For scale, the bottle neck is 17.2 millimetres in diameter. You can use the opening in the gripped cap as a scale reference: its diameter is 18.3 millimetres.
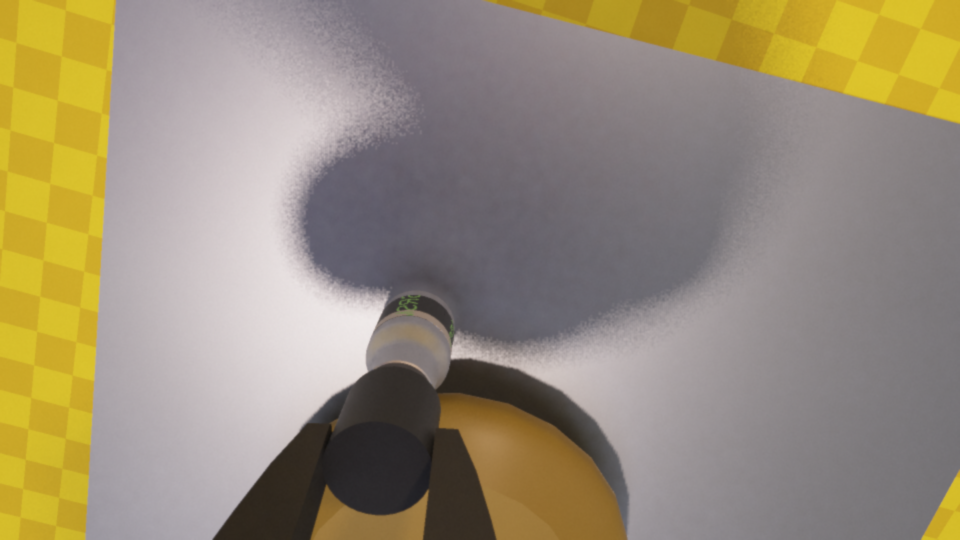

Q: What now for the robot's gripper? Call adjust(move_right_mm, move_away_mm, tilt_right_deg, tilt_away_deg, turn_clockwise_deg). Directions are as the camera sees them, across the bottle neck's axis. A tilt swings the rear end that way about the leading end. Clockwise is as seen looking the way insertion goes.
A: adjust(-0.1, -0.2, 0, 0, 0)
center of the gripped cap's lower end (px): (394, 407)
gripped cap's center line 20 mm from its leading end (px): (380, 459)
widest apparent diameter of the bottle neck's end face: 72 px
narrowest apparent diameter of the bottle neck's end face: 63 px
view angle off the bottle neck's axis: 30.1°
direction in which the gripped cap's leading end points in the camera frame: [0.01, -0.32, 0.95]
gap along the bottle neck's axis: 6 mm
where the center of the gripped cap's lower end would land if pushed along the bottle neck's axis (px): (397, 394)
